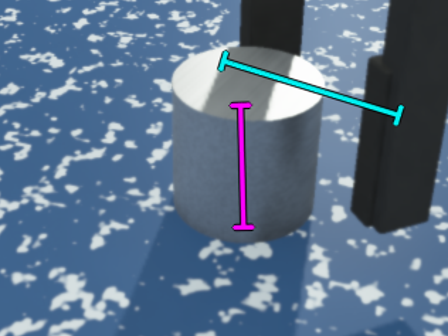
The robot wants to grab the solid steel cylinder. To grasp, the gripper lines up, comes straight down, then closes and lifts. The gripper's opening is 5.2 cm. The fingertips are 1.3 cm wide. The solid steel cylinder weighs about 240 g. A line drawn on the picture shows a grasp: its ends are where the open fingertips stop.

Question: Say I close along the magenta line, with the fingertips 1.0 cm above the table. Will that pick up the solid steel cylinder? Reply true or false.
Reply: true
